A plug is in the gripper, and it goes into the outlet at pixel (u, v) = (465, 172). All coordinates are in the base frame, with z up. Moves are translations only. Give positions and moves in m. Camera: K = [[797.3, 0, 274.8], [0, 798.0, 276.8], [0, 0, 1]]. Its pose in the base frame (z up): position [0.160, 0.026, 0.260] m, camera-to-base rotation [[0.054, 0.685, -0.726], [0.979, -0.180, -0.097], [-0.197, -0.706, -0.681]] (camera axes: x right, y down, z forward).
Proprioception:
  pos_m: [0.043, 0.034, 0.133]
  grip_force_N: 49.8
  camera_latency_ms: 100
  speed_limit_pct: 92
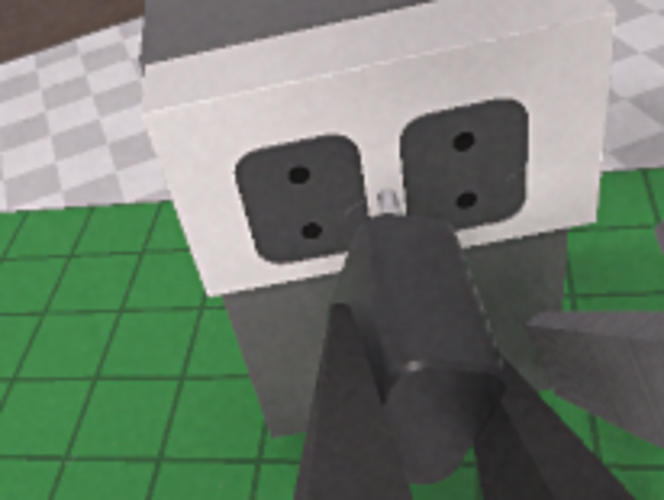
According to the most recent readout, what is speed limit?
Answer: 92%
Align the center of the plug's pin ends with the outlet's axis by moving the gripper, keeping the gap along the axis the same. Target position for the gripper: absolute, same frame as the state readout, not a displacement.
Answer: [0.043, 0.060, 0.130]
